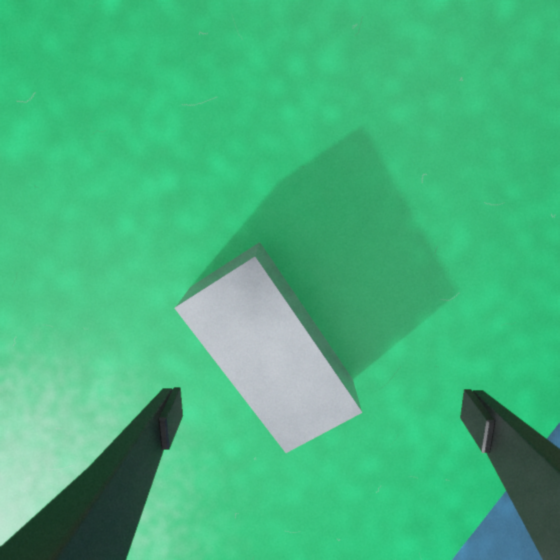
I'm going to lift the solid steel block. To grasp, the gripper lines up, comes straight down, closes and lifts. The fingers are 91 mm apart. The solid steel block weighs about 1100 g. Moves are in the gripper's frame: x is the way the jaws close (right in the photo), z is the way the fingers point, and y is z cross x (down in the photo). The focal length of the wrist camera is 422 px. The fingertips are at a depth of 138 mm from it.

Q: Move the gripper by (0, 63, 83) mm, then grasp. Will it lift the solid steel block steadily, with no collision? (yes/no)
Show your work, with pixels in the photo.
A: Open fingertips: (226, 415) and (389, 416)
Their height above the table: 11 mm
Way in: clear.
The fingers overlap it by 21 mm from their tips.
They meet a corner or a slope.
That's too steep for friction to hold.
Answer: no

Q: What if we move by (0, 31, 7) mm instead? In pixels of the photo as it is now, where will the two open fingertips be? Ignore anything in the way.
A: (193, 463) and (443, 466)

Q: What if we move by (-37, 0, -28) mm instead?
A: (19, 460) and (360, 463)

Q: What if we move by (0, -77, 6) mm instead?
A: (169, 158) and (485, 155)
